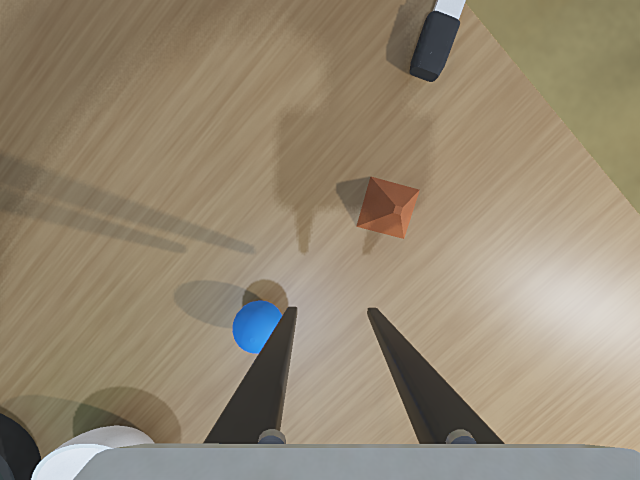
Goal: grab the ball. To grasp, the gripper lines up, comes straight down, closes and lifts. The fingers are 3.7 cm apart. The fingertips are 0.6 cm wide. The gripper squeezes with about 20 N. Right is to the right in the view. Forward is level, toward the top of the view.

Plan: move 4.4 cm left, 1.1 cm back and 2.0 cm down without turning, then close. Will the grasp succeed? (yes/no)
no

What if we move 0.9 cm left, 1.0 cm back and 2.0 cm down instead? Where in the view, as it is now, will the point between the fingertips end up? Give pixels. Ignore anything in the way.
[315, 311]

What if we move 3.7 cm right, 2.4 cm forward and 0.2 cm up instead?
[404, 268]

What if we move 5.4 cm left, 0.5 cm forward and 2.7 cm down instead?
[243, 285]

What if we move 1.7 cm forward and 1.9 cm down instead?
[330, 269]

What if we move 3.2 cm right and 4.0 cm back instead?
[388, 377]

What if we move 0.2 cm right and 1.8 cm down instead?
[334, 297]

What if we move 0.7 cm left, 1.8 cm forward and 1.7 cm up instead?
[320, 291]
